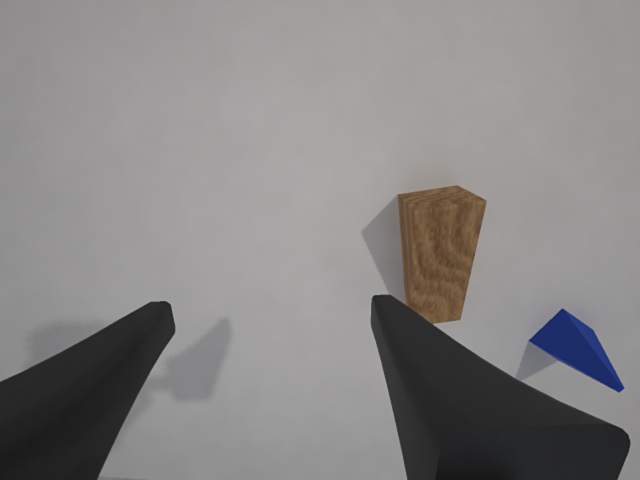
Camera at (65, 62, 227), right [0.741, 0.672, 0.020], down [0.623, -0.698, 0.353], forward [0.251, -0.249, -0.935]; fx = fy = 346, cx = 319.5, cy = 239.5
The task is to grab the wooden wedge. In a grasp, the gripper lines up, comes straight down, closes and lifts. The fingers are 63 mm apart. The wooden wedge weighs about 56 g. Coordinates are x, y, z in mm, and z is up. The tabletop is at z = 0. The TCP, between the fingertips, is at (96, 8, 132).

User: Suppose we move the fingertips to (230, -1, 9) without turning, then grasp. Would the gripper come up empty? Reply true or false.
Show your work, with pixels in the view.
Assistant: Open fingertips: (378, 334) and (462, 331)
Their height above the table: 9 mm
Way in: clear.
Between the pads: nothing. They close 4 mm short of it.
Answer: true

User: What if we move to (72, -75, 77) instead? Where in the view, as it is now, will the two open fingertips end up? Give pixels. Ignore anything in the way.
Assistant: (80, 334) and (204, 330)

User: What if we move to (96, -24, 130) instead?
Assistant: (122, 373) and (305, 367)

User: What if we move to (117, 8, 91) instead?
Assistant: (248, 292) and (390, 288)
